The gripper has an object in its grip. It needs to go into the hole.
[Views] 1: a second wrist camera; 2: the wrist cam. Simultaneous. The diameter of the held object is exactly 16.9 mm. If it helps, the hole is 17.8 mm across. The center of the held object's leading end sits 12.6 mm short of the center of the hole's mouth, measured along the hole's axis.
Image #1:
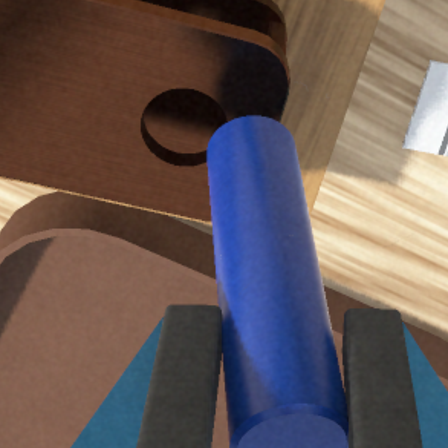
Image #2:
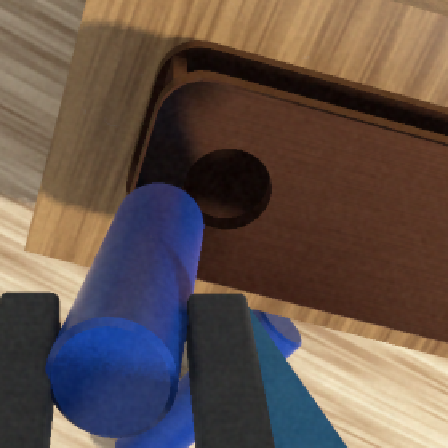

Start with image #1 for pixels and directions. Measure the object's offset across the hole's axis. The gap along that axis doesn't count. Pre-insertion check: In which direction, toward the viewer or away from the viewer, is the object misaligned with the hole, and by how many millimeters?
Toward the viewer, 3.3 mm
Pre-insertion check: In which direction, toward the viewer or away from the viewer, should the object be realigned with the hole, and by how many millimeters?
Away from the viewer, 3.3 mm
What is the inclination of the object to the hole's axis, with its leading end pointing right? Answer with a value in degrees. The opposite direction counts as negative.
-6
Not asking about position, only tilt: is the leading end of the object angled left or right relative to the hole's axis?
left
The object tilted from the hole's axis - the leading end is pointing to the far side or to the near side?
near side
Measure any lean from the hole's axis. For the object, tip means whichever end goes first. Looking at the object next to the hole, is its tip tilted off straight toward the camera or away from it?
Its tip is tilted off toward the camera.
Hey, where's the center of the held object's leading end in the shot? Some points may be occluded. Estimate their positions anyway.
[251, 149]
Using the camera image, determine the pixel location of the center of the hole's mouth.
[184, 128]
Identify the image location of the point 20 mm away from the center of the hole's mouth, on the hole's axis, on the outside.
[177, 178]
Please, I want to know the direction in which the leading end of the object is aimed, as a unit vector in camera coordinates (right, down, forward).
[-0.11, -0.66, 0.74]
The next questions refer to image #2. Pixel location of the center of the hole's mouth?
[227, 189]
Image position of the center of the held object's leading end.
[159, 224]
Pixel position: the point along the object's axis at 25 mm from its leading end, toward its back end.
[145, 269]
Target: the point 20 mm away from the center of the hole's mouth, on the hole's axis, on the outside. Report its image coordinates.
[233, 233]
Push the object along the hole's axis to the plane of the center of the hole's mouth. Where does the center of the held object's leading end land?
[160, 197]
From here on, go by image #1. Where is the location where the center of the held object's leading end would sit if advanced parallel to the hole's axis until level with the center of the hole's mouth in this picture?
[251, 119]
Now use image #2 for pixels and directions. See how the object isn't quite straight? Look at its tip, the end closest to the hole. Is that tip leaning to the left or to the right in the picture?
Right
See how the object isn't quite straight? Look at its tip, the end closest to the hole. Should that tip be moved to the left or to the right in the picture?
Left
